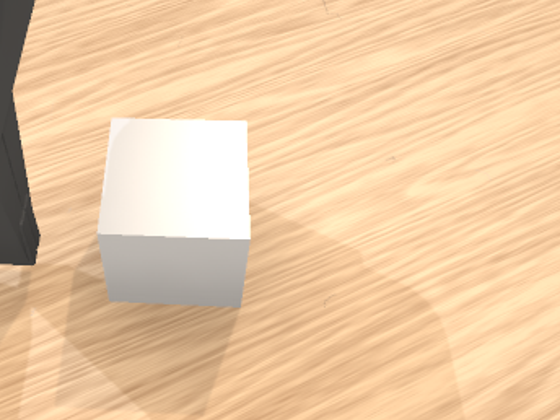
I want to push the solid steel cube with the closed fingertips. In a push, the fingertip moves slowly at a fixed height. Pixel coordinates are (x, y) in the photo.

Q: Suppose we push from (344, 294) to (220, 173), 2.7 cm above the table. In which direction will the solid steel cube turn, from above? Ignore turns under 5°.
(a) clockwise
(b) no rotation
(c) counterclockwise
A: c
